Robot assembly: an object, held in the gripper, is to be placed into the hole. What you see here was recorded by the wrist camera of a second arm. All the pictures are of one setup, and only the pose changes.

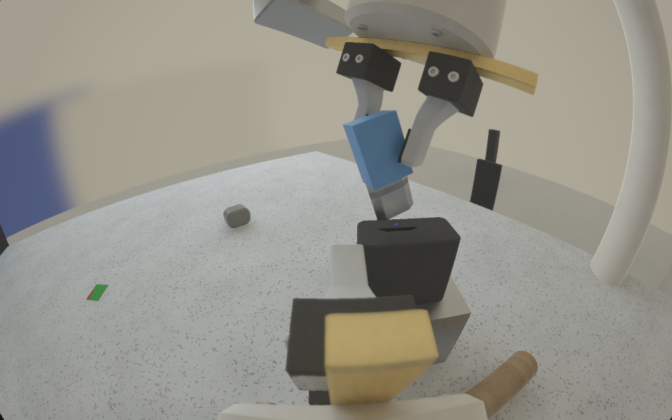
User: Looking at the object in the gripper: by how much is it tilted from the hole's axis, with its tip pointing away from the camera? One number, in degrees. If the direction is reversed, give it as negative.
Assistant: 6
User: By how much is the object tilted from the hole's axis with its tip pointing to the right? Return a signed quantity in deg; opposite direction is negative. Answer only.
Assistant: 17
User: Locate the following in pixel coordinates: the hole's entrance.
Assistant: x=398, y=229
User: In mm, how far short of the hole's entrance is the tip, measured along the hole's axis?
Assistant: 7.9 mm

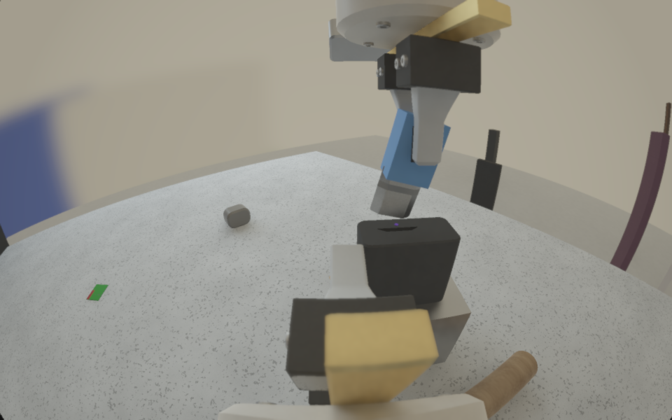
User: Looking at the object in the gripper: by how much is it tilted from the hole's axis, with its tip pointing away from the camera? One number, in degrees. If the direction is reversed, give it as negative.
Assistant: 0
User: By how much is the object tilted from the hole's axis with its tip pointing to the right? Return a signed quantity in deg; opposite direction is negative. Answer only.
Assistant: -15
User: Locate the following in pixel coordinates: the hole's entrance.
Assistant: x=398, y=229
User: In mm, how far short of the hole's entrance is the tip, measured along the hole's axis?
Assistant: 8.2 mm

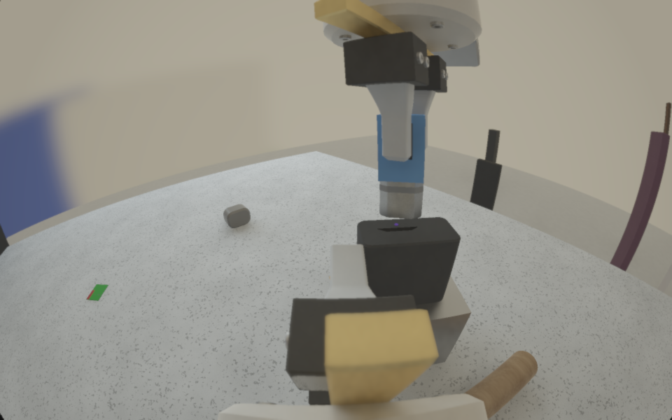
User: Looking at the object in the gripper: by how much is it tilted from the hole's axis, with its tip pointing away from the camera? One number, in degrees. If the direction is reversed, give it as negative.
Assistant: -2
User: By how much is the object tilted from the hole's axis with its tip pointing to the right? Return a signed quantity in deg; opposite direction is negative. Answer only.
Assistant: 3
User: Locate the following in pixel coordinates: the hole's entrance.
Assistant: x=398, y=229
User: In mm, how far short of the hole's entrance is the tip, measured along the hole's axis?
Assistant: 7.0 mm
